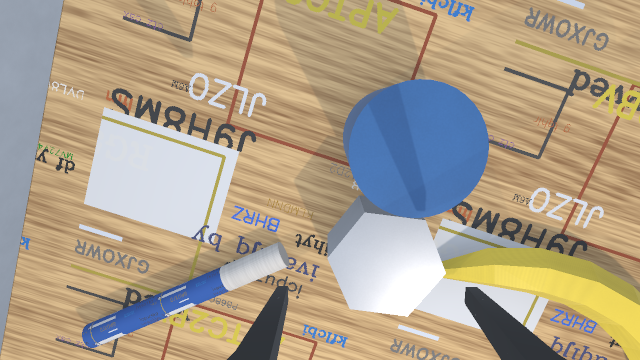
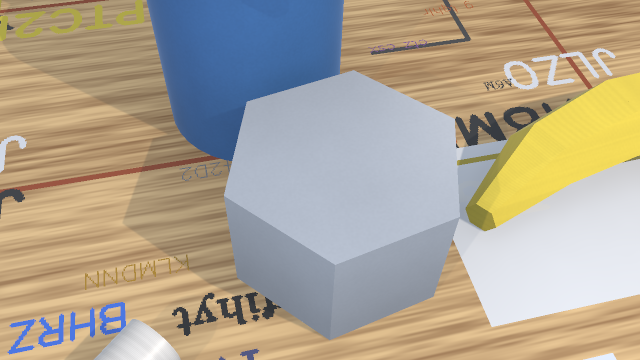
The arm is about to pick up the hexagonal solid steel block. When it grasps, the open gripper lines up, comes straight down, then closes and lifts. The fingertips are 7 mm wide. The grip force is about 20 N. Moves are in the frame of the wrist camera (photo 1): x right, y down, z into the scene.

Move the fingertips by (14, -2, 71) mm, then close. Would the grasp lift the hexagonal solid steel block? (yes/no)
yes
